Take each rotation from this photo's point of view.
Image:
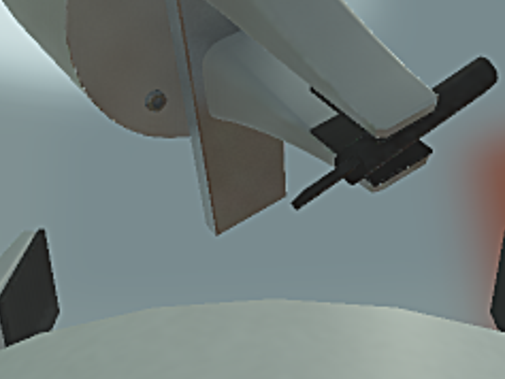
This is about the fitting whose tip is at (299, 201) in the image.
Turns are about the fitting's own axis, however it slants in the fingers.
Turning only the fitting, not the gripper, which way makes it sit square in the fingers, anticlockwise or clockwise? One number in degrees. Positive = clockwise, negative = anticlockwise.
-31
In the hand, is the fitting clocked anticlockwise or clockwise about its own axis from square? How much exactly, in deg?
31 deg clockwise
